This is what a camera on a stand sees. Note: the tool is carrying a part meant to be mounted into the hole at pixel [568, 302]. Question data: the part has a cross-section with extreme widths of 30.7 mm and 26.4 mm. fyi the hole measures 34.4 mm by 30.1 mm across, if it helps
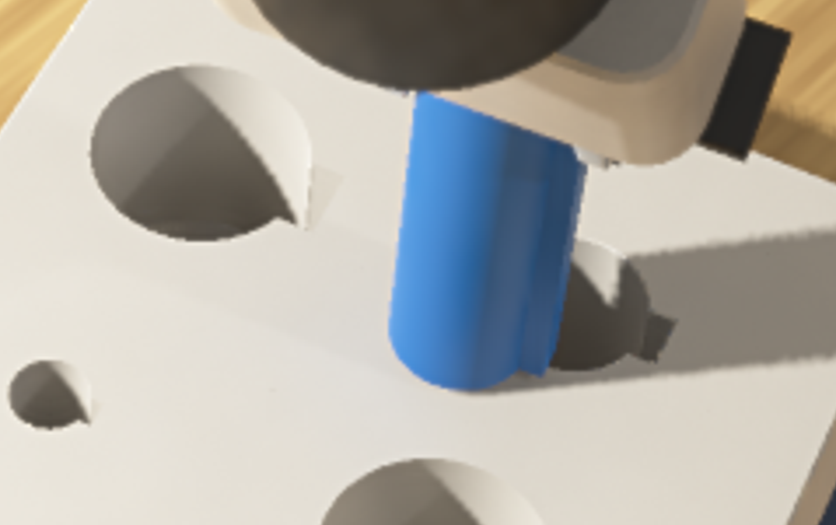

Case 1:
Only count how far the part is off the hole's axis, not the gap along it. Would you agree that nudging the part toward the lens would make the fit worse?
Yes
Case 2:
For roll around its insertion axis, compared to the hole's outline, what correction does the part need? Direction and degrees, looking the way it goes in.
Clockwise 2°
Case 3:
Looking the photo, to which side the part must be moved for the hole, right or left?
Right
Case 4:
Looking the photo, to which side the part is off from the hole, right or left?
Left
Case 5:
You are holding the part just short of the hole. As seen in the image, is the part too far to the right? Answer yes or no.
No
